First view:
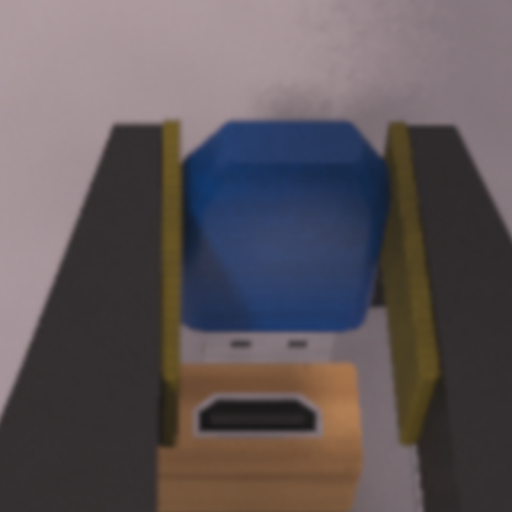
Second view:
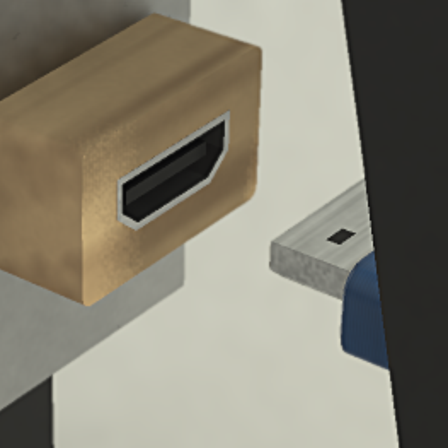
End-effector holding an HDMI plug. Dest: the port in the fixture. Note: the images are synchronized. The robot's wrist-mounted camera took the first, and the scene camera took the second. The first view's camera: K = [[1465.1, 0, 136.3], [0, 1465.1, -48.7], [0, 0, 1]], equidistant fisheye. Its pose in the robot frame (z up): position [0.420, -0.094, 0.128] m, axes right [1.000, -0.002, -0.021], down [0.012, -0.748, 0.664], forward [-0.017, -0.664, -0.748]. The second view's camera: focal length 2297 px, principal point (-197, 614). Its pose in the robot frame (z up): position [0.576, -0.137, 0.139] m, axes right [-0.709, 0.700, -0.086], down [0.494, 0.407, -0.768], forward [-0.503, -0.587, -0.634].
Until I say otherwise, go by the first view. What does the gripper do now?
It's lined up and straight, so guide it straight in.

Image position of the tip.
(266, 348)

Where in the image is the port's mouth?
(257, 415)

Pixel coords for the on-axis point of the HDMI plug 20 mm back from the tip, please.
(279, 241)

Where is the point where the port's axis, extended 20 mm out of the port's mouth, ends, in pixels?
(269, 324)

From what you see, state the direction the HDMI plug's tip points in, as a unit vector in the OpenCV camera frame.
[0.00, 0.75, 0.66]

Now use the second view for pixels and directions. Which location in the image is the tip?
(318, 229)

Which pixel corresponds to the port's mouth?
(173, 175)

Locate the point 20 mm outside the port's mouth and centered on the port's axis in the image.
(365, 247)

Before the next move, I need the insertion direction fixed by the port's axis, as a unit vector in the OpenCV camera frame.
[-0.70, -0.41, 0.59]

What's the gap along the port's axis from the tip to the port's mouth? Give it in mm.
15.3 mm

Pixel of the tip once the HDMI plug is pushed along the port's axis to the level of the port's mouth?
(173, 175)

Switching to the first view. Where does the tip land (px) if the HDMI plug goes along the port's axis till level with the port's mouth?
(257, 416)
